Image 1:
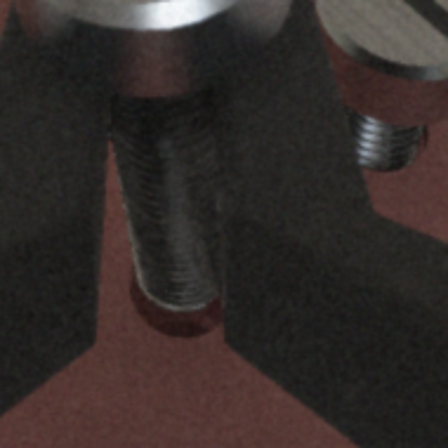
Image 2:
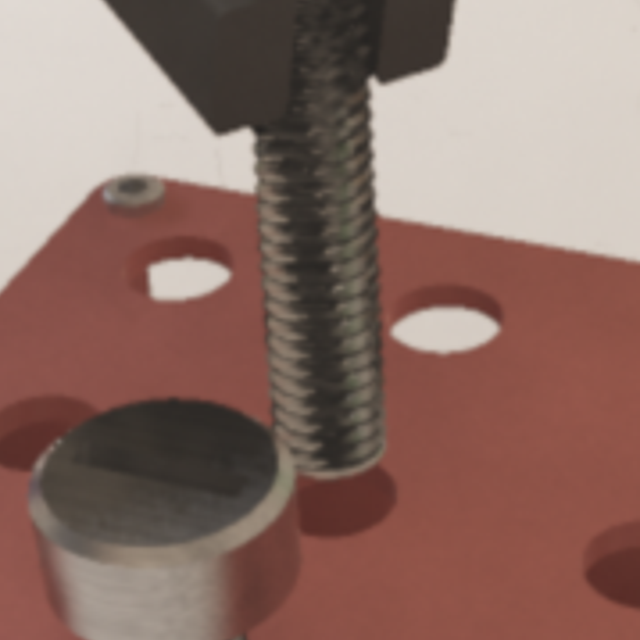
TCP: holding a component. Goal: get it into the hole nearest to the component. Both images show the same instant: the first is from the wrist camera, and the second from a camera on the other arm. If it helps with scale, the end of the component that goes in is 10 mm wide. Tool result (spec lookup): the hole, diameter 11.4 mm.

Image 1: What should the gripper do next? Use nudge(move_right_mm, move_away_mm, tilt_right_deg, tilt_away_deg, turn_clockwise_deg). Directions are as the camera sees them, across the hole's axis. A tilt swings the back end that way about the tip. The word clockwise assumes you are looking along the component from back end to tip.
nudge(0.2, 0.2, 3, 5, 0)
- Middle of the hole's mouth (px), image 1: (184, 281)
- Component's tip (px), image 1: (183, 263)
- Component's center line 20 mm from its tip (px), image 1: (174, 176)
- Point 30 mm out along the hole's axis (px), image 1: (190, 125)
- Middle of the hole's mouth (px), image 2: (332, 495)
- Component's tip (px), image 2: (330, 451)
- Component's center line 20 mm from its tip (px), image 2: (318, 245)
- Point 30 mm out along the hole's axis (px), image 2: (311, 203)
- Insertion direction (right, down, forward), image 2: [0.03, 0.79, 0.61]
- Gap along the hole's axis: 5 mm
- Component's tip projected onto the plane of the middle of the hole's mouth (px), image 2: (333, 493)
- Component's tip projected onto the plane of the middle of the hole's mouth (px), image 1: (182, 283)
